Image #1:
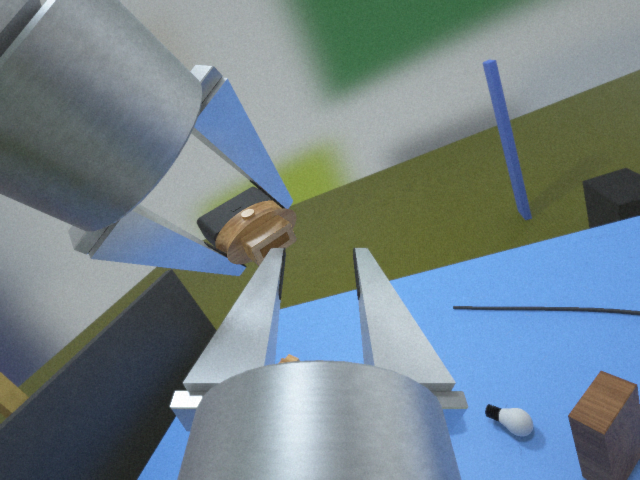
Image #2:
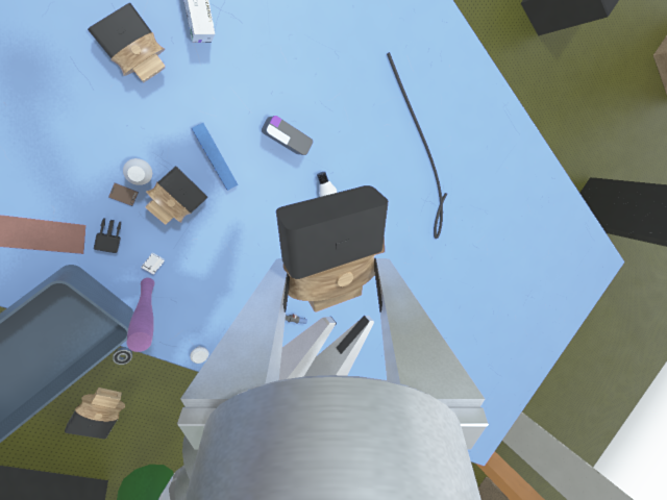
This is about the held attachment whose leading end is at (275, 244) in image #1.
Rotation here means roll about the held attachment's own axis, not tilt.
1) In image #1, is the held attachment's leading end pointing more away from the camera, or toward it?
Toward

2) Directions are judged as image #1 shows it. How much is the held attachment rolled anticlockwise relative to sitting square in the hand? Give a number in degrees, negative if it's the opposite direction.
-26
